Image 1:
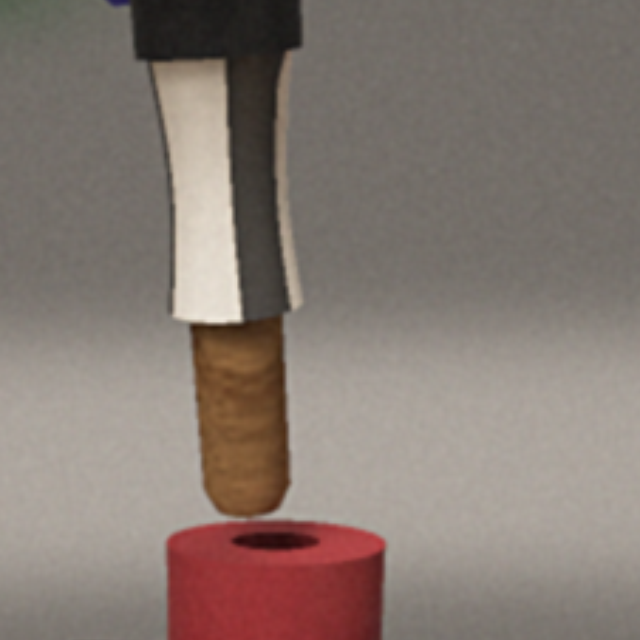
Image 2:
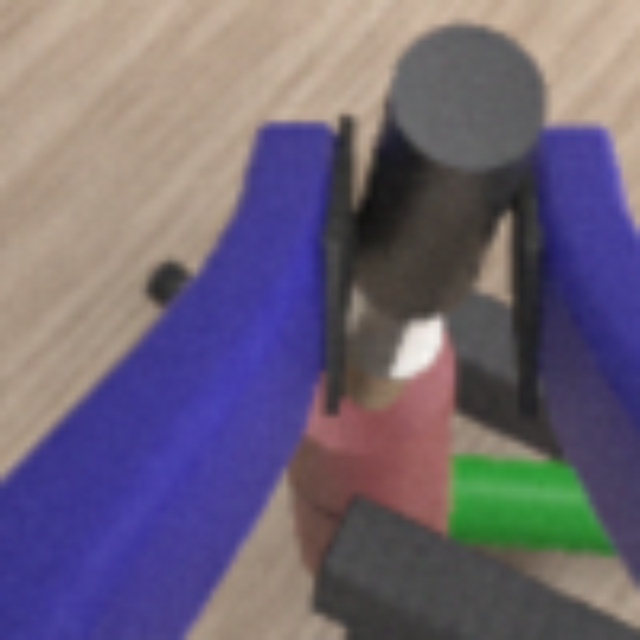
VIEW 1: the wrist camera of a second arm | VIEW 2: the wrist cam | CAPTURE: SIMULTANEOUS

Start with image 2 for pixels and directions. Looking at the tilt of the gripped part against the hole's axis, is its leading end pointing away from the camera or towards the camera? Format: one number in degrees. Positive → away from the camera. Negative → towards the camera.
8
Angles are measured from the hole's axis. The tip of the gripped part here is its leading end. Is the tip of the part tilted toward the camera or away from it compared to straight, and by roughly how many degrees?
Away from the camera, 8°
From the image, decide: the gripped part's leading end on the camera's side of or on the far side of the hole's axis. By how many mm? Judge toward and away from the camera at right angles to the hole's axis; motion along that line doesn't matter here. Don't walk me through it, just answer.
2.8 mm to the camera's side
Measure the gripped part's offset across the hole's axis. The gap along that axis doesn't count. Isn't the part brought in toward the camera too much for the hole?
Yes
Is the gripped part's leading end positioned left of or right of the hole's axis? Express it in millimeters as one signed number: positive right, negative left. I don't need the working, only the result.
0.5
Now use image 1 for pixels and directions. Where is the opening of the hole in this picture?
(275, 540)
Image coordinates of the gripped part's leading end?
(248, 506)
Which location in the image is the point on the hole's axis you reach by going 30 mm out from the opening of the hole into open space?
(282, 142)
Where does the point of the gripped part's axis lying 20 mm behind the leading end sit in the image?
(231, 246)
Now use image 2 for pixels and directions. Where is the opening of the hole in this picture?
(365, 367)
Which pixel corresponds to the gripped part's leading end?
(370, 379)
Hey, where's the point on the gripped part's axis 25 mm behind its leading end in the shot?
(401, 288)
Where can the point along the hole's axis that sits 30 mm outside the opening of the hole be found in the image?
(359, 215)
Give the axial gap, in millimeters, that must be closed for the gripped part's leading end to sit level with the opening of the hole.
3.2 mm
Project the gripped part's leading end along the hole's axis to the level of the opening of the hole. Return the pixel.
(371, 393)
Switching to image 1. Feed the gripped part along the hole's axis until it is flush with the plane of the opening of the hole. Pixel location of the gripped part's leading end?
(248, 544)
